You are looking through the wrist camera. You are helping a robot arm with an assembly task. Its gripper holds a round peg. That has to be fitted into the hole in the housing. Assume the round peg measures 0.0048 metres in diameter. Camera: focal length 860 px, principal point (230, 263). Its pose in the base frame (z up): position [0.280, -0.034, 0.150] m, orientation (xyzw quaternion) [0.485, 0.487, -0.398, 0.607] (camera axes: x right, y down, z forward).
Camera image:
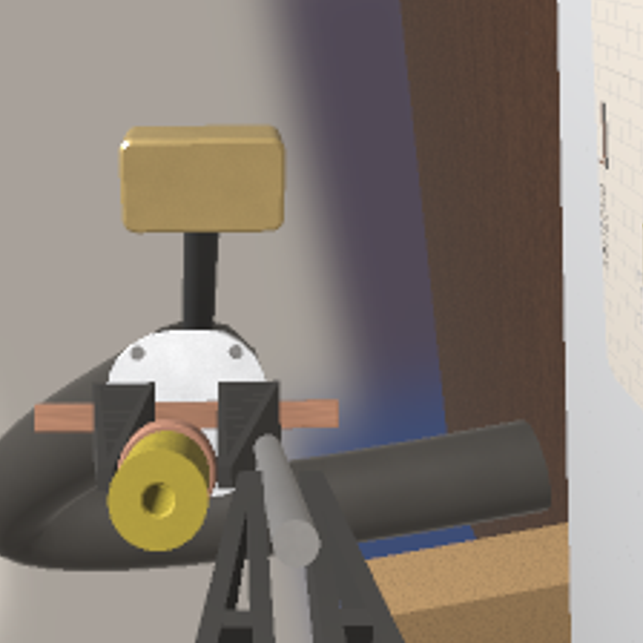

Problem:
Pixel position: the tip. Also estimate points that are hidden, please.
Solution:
(268, 448)
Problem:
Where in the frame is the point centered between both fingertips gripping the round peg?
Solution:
(280, 484)
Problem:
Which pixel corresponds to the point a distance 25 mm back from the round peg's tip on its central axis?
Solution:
(276, 475)
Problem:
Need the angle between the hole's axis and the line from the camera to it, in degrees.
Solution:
13
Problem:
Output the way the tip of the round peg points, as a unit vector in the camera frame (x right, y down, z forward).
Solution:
[0.00, 0.06, 1.00]
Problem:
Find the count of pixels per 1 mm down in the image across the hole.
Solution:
5.5
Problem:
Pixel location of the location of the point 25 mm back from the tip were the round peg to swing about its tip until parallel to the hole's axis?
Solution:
(277, 475)
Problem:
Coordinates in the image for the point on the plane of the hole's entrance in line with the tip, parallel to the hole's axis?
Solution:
(265, 440)
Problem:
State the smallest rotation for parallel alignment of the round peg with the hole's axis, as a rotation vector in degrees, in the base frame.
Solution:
[0, 0, 0]
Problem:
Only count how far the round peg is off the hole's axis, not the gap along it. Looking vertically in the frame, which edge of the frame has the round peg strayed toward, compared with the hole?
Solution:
The top edge
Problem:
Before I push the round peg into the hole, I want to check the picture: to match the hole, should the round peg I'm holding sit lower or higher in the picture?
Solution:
lower
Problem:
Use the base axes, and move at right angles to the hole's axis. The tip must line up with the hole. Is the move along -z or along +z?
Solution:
+z
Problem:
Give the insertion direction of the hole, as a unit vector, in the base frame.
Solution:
[0.26, -0.96, 0.08]
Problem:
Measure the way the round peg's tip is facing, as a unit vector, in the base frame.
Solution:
[0.26, -0.96, 0.07]
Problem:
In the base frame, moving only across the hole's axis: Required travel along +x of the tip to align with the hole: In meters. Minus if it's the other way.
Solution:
0.0061
